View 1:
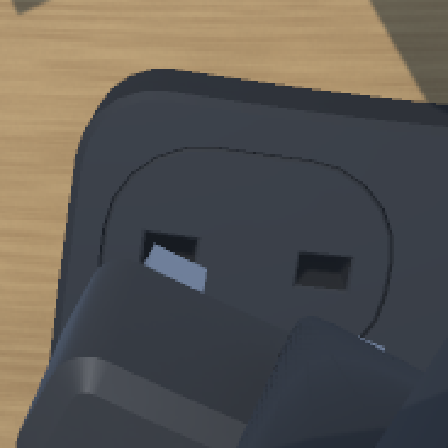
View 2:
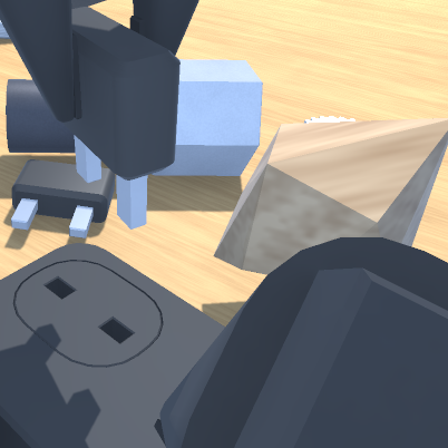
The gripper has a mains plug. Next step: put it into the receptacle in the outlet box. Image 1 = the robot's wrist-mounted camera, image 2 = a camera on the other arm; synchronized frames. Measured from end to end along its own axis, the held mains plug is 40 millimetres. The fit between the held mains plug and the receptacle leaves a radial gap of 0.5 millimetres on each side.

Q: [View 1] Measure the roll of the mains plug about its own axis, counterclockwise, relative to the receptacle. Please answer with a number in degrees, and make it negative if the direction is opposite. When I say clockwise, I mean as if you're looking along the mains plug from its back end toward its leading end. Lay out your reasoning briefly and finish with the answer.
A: Across its leading end, its midline runs from (147, 256) to (375, 358)
Matched to the receptacle, that would run from (136, 291) to (388, 325)
So it's rolled about 19° clockwise
Answer: -19

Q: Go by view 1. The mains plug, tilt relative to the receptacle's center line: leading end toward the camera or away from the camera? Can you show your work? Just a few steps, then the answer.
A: If it were straight, the mains plug would be seen about 22° from end-on
It's seen about 26° from end-on
Its back end leans 26 - 22 = 4° away from the camera, so its leading end points toward the camera
Answer: Toward

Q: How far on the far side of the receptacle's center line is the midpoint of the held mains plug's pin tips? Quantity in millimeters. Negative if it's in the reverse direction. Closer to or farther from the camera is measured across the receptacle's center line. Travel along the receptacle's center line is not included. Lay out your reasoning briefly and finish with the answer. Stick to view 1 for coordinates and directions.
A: View 1: leading end at (262, 310), receptacle at (246, 263)
View 2: leading end at (109, 197), receptacle at (86, 307)
Let g be the gap along the axis, d the offset away from view 1's camera, and s the offset to the right in view 1
s ≈ 1.4 mm
In view 1 it looks 5.6 mm out along the axis: 0.33 g + 0.94 d - 0.01 s = 5.6
In view 2 it looks 26.7 mm out along the axis: 0.71 g - 0.61 d - 0.35 s = 26.7
Solving: g = 33.4 mm, d = -5.7 mm
Answer: -5.7

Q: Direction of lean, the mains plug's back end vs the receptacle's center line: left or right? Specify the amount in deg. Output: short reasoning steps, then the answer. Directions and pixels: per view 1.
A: Leading end at (262, 310)
10 mm back along its center line: (261, 351)
If it were straight, that would be at (267, 345)
The difference has a component of 6.0 px left
At about 9.84 px/mm, that's 6.0 / 9.84 = 0.6 mm
Its back end leans asin(0.6 / 10) = 3° that way, so its leading end points right
Answer: Left, 3 deg
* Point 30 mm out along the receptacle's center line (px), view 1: (254, 346)
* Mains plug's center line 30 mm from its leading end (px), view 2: (105, 77)
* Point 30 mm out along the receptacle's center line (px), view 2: (91, 217)
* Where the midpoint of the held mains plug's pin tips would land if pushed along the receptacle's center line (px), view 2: (102, 297)
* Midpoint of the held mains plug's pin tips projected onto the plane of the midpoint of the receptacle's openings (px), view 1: (252, 224)

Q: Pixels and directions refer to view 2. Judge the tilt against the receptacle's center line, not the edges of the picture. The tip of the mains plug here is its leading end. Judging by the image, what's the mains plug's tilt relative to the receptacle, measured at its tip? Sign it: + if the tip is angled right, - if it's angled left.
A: 5°
